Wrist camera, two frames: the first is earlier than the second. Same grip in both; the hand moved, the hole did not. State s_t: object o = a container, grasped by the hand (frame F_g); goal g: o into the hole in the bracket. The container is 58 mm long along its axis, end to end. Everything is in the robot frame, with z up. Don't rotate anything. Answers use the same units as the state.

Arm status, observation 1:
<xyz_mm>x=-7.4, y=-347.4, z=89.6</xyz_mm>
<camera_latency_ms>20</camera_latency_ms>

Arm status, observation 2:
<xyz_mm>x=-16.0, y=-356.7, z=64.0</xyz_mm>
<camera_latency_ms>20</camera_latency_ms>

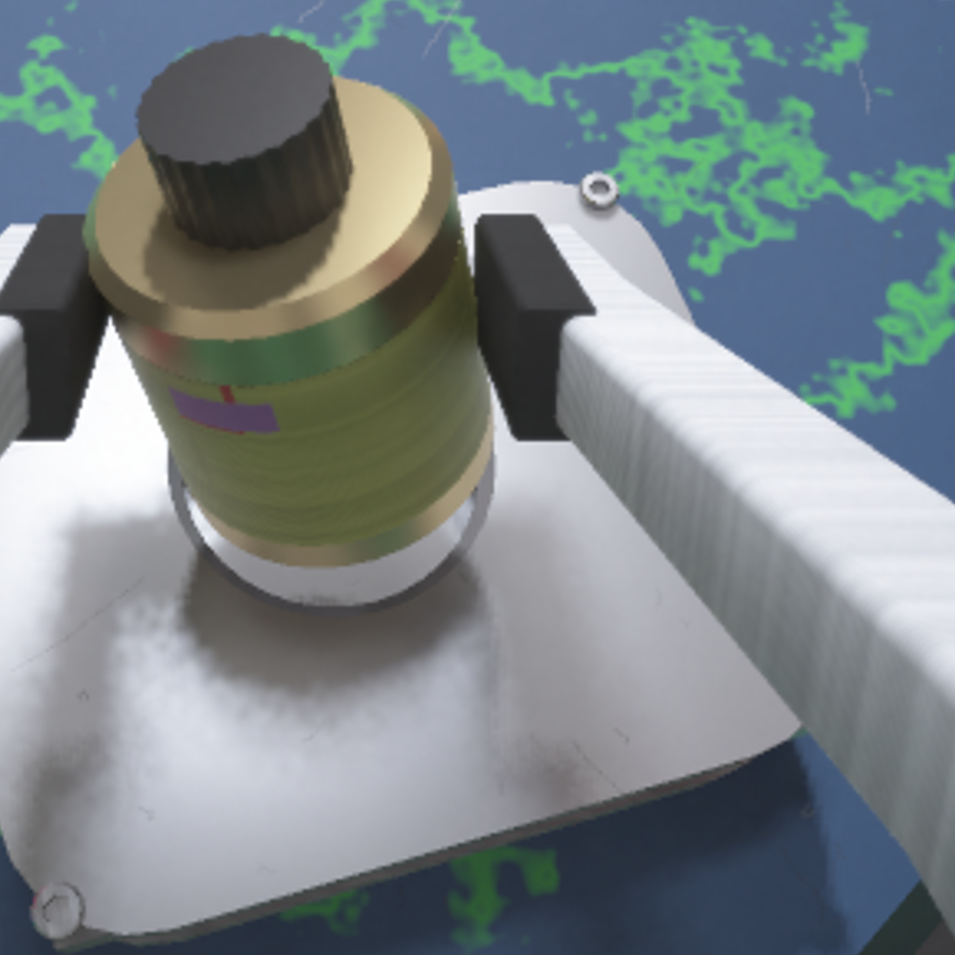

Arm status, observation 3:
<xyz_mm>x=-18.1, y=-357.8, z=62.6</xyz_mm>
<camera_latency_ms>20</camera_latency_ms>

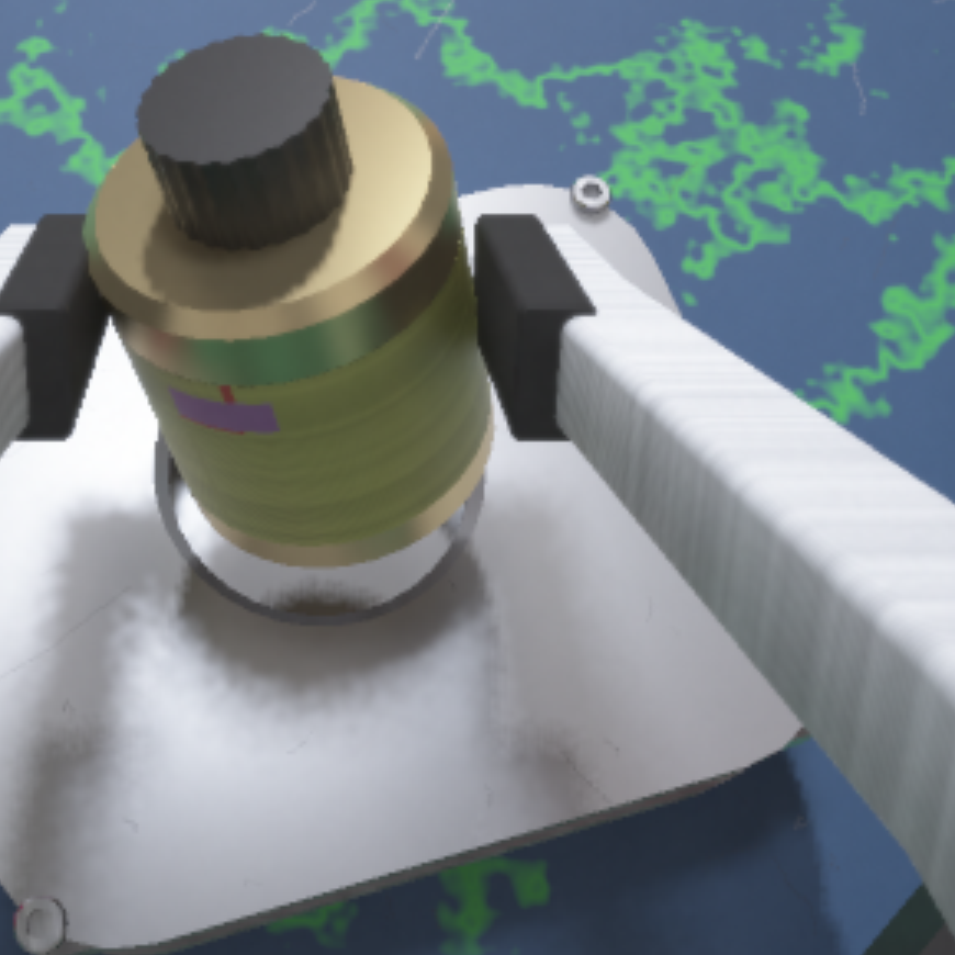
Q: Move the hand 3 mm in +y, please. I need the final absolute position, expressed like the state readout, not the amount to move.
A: x=-18.1, y=-354.8, z=62.6
